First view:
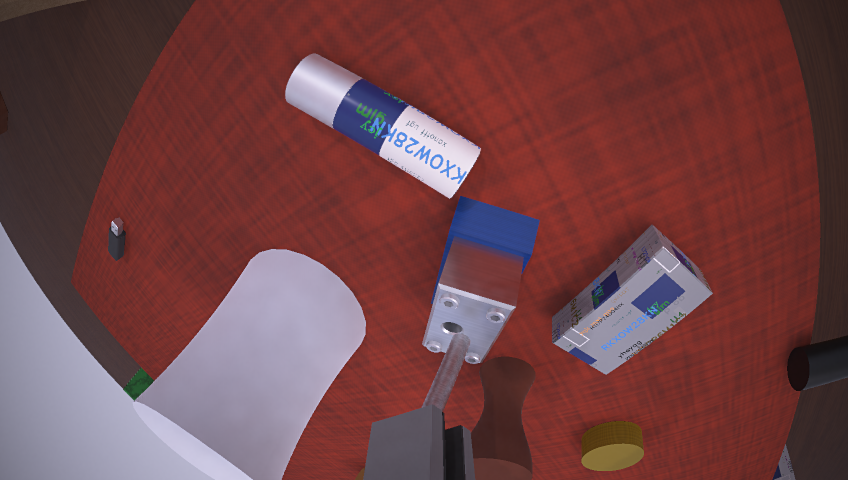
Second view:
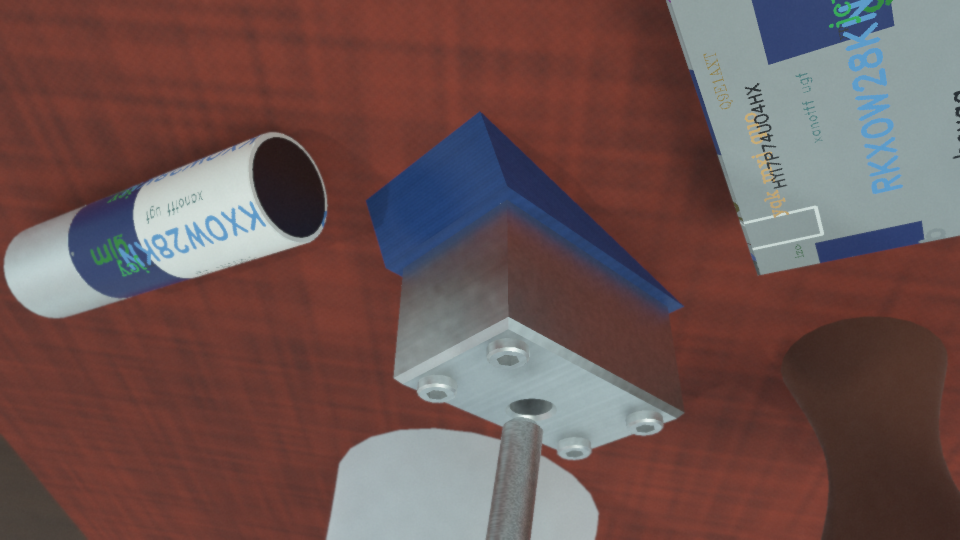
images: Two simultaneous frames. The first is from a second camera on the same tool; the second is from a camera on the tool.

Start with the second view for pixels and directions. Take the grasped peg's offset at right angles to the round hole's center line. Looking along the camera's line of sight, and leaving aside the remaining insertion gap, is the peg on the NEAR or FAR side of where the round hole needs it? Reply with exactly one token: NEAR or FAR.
NEAR
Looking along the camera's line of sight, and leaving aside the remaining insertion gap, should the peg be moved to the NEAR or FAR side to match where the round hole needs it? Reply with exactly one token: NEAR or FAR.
FAR
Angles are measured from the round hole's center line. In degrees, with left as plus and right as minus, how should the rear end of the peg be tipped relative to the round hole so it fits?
-8°
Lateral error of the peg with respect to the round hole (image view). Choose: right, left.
Left
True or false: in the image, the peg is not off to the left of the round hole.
False
